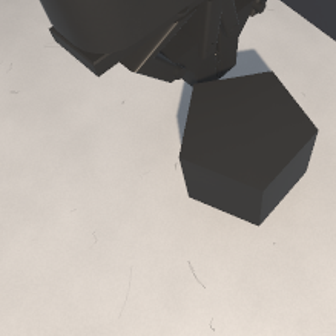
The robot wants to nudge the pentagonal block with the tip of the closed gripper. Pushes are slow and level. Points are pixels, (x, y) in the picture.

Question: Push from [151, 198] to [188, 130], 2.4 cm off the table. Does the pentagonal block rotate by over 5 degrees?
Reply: Yes.
